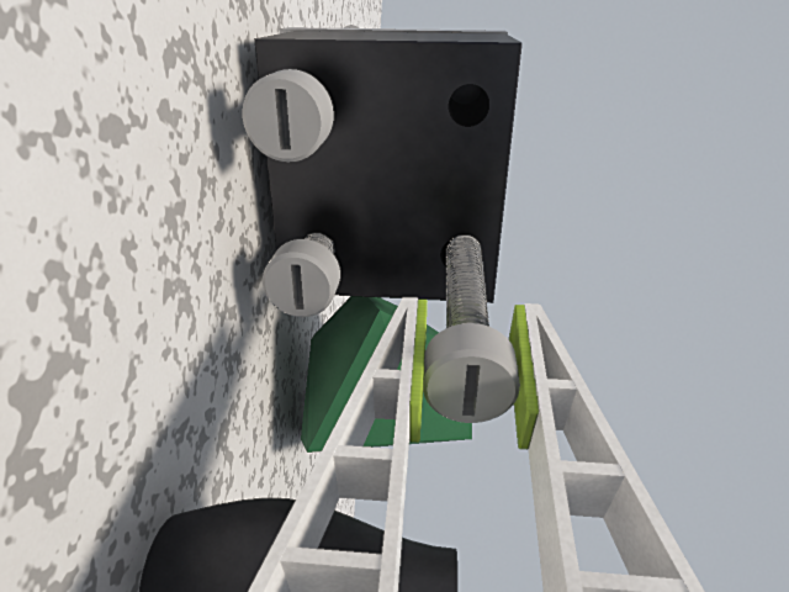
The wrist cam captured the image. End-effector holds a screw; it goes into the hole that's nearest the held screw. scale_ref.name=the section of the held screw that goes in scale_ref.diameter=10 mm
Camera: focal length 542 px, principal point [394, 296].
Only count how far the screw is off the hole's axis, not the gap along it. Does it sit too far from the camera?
No.
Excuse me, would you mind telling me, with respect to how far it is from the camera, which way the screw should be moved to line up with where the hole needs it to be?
Farther from the camera
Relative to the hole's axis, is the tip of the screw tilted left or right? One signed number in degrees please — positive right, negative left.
0
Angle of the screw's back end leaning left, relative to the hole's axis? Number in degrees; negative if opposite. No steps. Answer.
0
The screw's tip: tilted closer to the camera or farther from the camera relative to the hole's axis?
Closer
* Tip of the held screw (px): [463, 249]
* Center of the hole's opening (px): [458, 254]
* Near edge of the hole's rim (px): [457, 238]
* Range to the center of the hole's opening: 16.0 cm
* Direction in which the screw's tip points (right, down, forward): [0.09, -0.52, 0.85]
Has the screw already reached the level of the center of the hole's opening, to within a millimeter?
Yes
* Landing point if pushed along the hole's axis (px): [463, 249]
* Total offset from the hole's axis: 2.3 mm
